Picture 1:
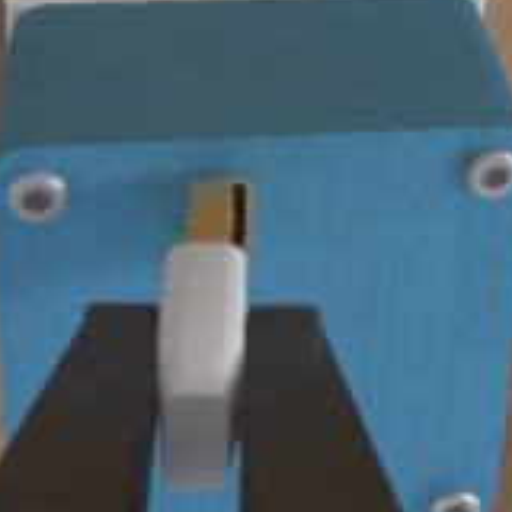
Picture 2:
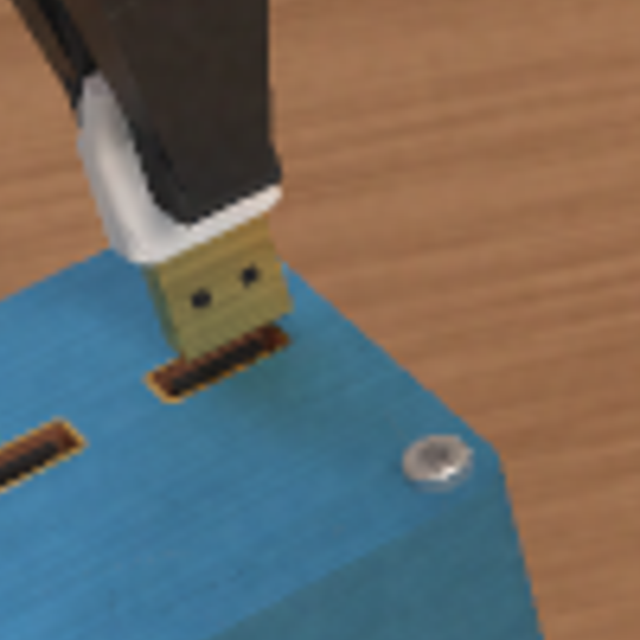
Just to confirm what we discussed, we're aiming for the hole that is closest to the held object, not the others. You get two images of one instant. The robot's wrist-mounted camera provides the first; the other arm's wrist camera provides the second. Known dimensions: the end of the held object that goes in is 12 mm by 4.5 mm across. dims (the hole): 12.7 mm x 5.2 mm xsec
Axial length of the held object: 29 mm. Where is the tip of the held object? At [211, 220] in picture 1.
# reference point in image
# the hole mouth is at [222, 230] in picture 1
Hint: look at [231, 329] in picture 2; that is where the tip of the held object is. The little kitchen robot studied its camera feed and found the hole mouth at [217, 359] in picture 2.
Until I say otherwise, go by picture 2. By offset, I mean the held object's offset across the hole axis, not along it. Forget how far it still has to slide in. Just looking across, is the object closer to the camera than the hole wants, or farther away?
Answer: farther away

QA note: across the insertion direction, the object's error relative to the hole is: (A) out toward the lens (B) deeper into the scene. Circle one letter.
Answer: B

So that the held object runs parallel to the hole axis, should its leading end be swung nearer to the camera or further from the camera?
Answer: Further

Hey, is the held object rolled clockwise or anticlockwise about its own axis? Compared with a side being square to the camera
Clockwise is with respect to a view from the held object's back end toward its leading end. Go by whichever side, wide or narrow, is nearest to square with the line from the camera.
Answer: Anticlockwise
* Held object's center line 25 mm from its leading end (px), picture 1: [198, 406]
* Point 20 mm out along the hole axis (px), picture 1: [233, 372]
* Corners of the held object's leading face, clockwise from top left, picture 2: [167, 348], [275, 295], [295, 311], [187, 364]
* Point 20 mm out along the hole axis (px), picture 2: [166, 188]
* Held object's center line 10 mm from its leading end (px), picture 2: [203, 241]
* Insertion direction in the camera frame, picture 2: [0.16, 0.78, 0.61]
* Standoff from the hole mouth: 1.4 mm
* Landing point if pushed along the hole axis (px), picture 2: [235, 341]
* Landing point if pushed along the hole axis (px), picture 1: [210, 212]

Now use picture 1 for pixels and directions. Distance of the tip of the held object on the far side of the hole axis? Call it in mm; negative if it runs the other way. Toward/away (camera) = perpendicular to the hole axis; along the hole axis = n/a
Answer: -2.7

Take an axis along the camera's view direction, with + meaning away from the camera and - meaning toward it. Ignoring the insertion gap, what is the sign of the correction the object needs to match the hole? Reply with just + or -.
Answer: +
